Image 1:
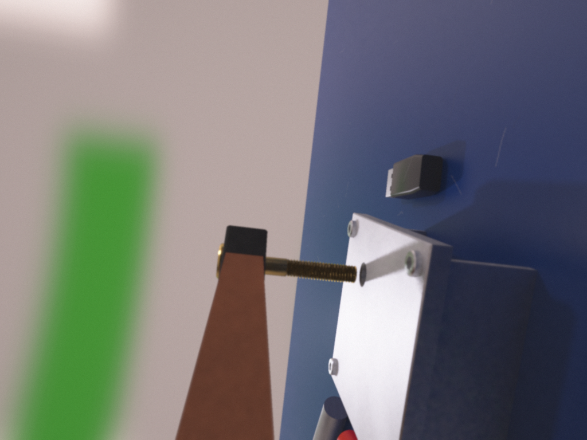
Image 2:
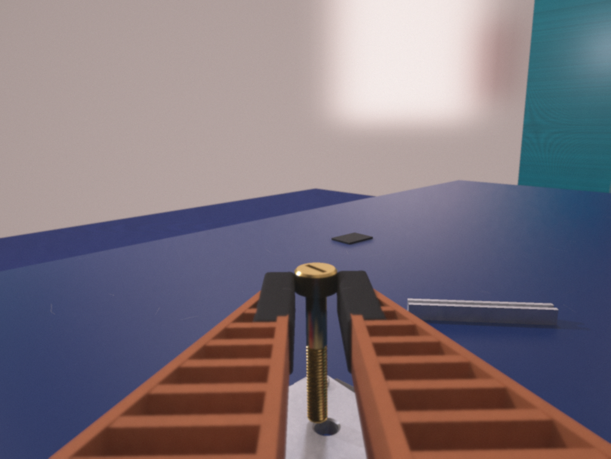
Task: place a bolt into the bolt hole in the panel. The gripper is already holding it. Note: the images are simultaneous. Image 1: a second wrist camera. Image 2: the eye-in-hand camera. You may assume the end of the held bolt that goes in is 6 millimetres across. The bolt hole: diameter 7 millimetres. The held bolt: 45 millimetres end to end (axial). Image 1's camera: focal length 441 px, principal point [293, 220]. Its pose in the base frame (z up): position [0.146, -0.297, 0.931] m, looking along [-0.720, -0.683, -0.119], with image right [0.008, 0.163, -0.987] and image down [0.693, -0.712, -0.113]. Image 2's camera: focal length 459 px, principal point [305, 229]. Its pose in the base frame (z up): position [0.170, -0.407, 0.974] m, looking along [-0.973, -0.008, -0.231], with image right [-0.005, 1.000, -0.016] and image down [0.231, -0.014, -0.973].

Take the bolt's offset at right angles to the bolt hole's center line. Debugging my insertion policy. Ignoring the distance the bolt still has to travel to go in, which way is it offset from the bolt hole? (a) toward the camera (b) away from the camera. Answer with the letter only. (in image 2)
b
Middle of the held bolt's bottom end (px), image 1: [354, 274]
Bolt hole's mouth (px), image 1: [362, 274]
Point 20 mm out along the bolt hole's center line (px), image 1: [301, 268]
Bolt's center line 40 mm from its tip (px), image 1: [232, 262]
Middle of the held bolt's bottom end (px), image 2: [317, 417]
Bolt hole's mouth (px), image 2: [326, 426]
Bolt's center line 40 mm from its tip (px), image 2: [316, 284]
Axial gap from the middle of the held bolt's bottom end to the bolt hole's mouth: 1.7 mm
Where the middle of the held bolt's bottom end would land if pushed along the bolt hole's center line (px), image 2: [317, 422]
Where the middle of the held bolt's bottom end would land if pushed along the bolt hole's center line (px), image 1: [360, 275]
